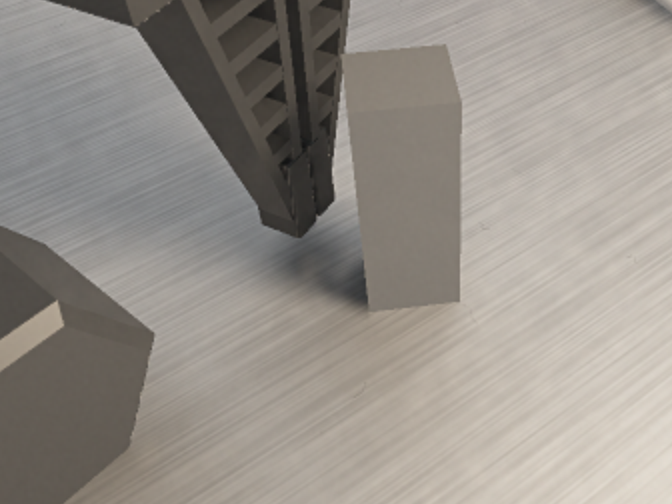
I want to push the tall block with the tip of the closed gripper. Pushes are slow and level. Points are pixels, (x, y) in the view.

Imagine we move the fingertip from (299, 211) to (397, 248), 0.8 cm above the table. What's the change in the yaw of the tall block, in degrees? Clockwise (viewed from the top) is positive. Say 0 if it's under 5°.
12
